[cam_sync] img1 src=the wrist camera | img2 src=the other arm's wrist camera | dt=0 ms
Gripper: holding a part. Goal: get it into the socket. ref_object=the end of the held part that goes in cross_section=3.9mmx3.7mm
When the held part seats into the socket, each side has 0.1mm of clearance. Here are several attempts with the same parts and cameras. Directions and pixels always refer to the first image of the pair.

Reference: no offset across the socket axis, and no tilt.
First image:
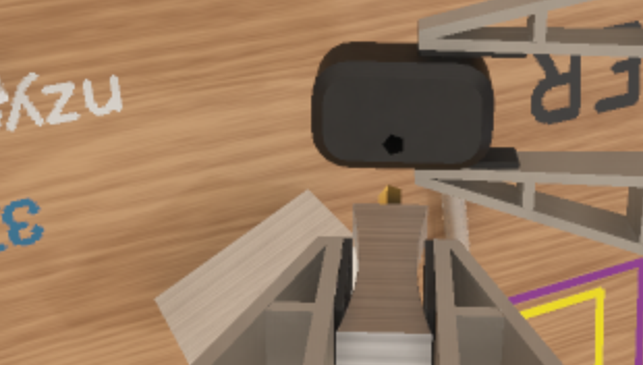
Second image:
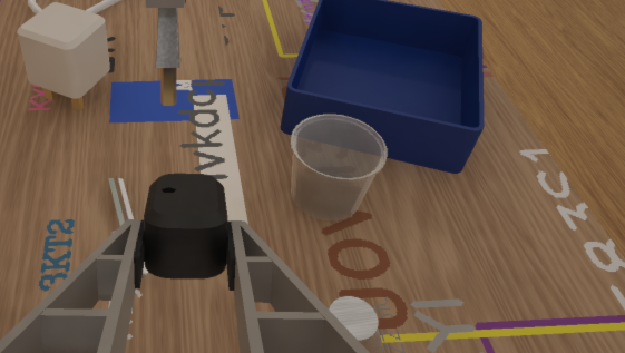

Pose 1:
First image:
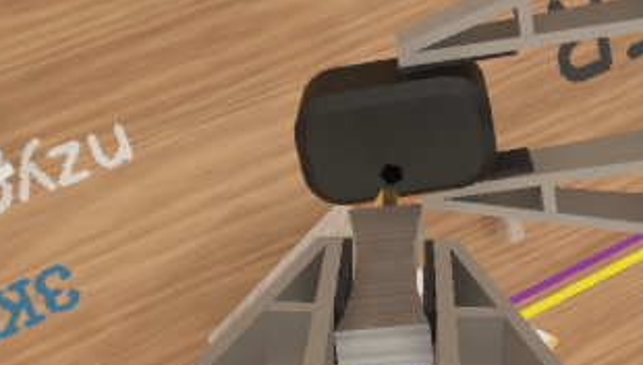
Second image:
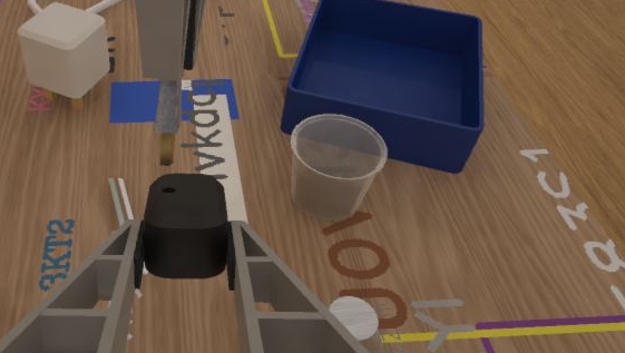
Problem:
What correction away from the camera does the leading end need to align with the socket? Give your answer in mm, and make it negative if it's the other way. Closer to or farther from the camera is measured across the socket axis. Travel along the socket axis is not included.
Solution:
-1.1
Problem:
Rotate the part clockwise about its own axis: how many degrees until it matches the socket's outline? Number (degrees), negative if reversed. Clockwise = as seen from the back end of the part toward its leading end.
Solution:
-4.1
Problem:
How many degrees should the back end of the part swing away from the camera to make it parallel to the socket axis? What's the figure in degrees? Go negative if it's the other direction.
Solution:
4.3
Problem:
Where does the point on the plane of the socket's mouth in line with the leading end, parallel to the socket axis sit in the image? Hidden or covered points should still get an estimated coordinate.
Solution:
[388, 179]

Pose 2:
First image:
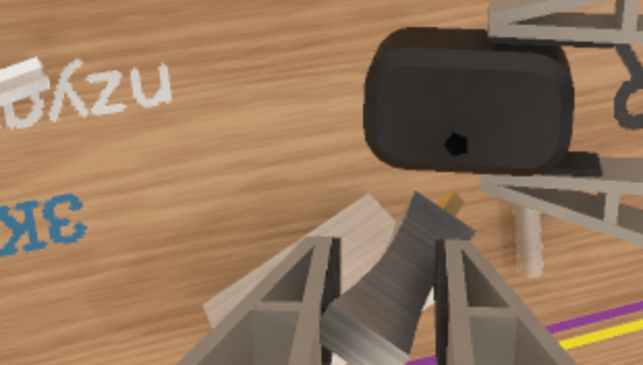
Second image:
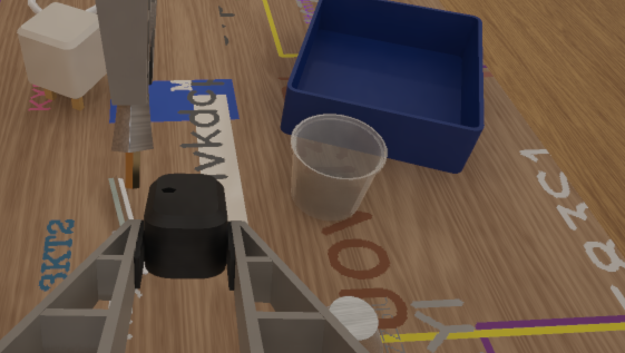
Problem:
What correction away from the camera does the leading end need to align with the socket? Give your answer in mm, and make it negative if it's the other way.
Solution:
-9.8
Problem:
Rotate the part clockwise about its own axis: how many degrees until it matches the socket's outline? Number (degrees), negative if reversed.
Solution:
-28.4
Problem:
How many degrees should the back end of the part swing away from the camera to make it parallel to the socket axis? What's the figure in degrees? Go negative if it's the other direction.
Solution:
0.3
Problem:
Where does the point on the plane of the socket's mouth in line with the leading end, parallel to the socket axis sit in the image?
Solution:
[452, 200]

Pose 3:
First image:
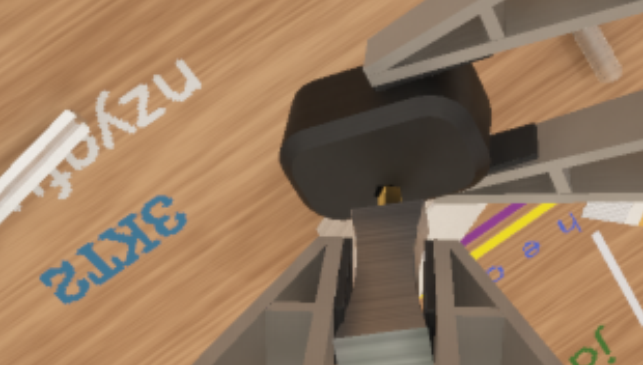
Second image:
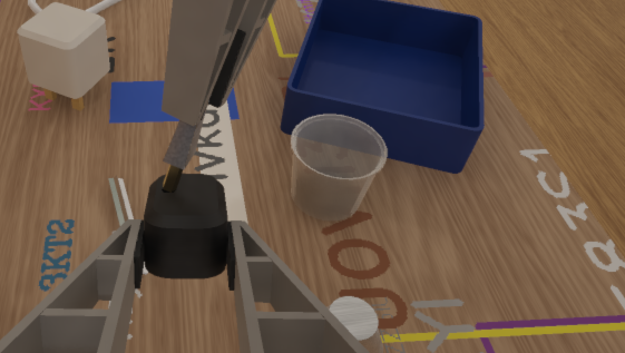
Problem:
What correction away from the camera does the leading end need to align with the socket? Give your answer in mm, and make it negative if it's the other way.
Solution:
0.6
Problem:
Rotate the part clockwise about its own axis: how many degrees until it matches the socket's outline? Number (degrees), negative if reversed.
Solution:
-13.5
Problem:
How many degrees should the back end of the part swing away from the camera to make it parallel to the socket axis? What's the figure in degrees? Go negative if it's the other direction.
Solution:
19.4
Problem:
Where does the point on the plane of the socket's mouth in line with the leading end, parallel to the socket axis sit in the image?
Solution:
[391, 191]
